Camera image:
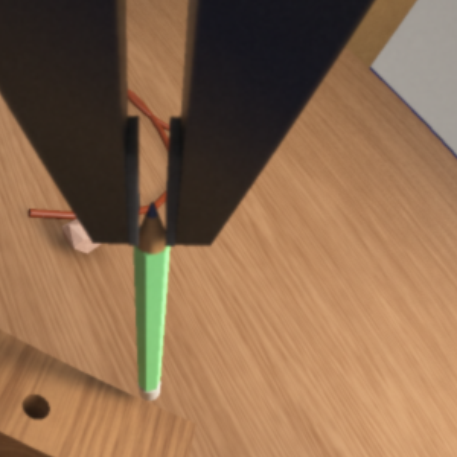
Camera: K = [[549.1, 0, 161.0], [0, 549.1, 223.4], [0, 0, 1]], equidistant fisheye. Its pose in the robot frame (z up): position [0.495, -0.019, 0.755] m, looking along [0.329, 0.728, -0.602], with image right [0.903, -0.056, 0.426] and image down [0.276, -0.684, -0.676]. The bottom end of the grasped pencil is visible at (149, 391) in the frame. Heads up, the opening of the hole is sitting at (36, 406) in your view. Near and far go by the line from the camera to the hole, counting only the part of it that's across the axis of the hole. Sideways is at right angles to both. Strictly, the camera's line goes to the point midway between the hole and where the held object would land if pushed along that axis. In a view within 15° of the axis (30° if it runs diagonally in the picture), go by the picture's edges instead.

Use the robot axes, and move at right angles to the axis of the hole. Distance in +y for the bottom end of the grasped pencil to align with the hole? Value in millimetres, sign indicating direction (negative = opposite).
-11.6
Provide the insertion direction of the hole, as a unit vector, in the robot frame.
[0.00, 0.00, -1.00]
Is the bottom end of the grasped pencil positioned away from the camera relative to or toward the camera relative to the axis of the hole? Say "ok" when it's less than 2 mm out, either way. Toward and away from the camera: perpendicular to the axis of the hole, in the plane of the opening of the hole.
away
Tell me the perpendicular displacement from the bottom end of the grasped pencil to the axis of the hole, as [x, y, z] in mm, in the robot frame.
[-39.7, -11.6, 0.0]
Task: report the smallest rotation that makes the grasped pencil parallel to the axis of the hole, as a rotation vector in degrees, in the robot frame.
[-13, 24, 0]
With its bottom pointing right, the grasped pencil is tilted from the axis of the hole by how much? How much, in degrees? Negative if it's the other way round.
+14
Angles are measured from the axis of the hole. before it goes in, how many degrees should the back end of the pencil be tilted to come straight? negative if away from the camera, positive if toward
-24°
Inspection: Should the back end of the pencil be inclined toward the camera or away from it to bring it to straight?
The back end should be inclined 24° away from the camera.
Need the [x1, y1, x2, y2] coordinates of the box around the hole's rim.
[22, 394, 50, 419]
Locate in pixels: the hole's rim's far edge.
(44, 397)
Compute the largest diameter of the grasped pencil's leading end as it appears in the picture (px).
16 px
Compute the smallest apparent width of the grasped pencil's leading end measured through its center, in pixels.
15 px
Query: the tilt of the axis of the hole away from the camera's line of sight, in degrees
30°
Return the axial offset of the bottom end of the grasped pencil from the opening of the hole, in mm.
5.8 mm
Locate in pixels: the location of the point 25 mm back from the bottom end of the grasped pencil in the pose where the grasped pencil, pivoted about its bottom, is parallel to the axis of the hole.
(180, 356)
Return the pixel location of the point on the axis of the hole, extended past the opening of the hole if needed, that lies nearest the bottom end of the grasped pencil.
(40, 399)
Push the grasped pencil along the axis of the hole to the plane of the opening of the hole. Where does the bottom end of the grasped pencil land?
(142, 398)
